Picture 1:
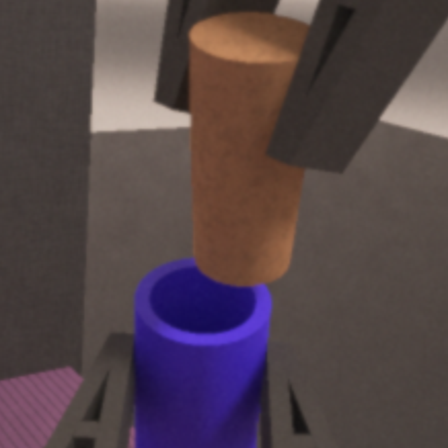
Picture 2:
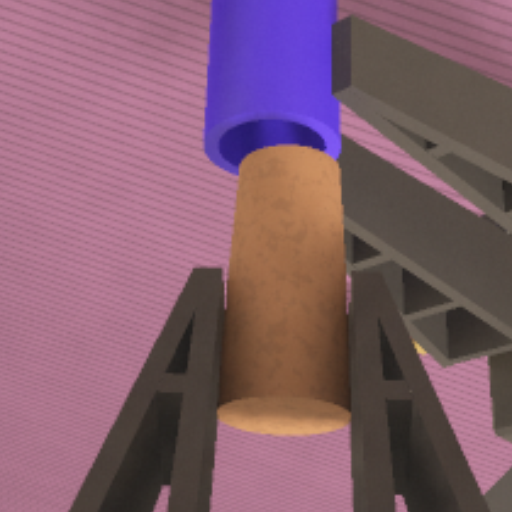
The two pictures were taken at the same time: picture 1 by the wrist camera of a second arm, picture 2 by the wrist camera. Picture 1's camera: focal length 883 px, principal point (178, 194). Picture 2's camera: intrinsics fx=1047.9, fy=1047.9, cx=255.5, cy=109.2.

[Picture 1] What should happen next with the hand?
Shift the grasped piece 5.9 mm left and 2.5 mm towards the camera. Then slide it straight in.
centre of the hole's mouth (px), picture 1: (202, 298)
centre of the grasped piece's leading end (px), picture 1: (241, 256)
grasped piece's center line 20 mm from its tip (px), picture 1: (248, 150)
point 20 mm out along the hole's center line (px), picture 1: (208, 197)
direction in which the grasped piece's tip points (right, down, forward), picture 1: [-0.02, 0.85, 0.53]
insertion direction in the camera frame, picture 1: [-0.03, 0.84, 0.54]
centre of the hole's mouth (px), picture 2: (271, 147)
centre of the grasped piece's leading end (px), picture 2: (289, 170)
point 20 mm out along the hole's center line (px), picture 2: (270, 259)
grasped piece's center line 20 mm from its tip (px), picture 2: (286, 290)
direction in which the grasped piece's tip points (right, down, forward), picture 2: [0.04, -0.85, 0.53]
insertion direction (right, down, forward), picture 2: [0.02, -0.84, 0.54]
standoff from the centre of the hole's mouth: 7.4 mm
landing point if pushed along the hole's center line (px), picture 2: (289, 130)
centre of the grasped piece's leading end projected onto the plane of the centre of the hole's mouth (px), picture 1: (238, 292)
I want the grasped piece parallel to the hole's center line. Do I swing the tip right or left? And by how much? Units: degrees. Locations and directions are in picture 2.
1° left
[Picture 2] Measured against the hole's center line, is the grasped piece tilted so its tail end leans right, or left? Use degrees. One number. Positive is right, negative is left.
-1
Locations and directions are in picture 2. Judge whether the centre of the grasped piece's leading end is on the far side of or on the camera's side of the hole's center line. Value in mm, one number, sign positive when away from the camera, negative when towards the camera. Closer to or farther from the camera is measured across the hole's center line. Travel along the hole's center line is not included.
-5.7
